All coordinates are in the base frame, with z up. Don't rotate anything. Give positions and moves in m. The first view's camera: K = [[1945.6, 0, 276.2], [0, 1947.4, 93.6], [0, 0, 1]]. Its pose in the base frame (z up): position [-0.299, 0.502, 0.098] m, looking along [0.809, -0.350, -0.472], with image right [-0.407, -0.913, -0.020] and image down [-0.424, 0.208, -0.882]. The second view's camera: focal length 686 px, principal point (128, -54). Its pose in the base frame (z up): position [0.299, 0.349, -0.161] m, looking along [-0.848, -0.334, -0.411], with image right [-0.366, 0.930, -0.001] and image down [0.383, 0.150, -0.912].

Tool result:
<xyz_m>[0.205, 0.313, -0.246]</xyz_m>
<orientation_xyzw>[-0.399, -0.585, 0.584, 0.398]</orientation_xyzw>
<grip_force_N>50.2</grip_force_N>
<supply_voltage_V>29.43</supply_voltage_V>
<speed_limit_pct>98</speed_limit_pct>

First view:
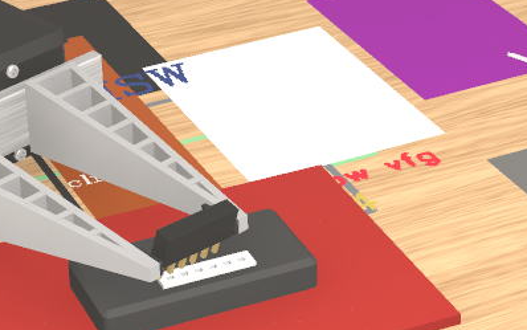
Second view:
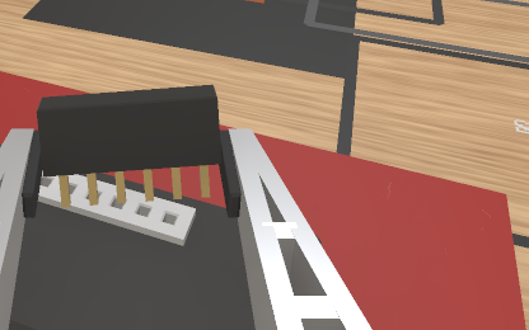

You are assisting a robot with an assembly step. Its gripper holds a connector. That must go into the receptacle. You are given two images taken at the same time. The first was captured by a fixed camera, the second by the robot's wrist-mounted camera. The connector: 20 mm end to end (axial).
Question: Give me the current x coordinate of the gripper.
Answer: 0.205 m
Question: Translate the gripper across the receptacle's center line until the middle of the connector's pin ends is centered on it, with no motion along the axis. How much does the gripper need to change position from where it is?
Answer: [-0.001, -0.006, 0.000]
